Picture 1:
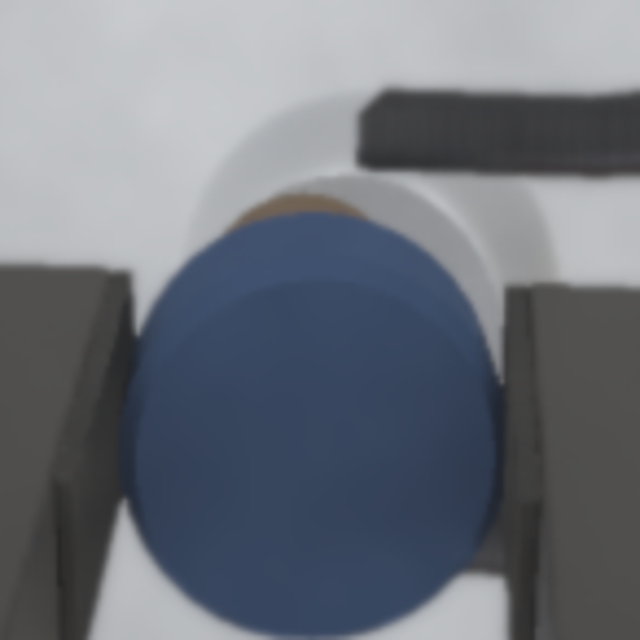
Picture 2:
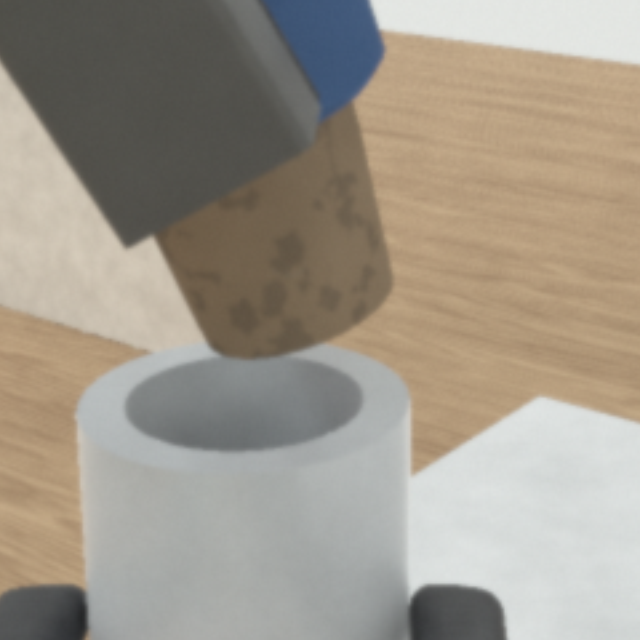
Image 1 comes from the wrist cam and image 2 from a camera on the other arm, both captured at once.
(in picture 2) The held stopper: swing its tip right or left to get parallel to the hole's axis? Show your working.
Tip at (299, 306)
10 mm back along its center line: (252, 173)
If it were straight, that would be at (296, 162)
The difference has a component of 44.9 px left
At about 15.4 px/mm, that's 44.9 / 15.4 = 2.9 mm
Its rear end leans asin(2.9 / 10) = 17° that way, so its tip points right
Final answer: Left
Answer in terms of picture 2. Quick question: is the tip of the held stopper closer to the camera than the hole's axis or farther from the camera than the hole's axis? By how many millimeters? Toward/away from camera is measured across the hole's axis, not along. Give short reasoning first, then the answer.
Tip at (299, 306), hole at (244, 399)
Gap along the axis ≈ 5.6 mm
Pushed straight in, it lands at (300, 383)
Its miss has a component of 14.1 px farther from the camera
Scale that way ≈ 5.95 px/mm
Offset = 14.1 / 5.95 = 2.4 mm
Final answer: Farther, 2.4 mm
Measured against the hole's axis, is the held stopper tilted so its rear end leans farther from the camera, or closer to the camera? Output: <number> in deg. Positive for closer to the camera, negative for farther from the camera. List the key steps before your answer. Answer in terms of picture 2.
If it were straight, the held stopper would be seen about 70° from end-on
It's seen about 66° from end-on
Its rear end leans 70 - 66 = 4° closer to the camera, so its tip points farther from the camera
Final answer: 4
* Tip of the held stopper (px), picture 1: (302, 291)
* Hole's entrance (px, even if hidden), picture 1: (344, 341)
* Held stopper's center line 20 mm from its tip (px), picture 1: (313, 429)
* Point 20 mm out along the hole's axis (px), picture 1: (329, 378)
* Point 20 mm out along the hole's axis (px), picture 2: (236, 106)
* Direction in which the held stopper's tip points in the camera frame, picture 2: [0.28, 0.89, 0.35]
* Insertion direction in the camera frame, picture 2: [0.00, 0.96, 0.26]
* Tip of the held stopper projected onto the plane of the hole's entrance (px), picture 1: (307, 285)
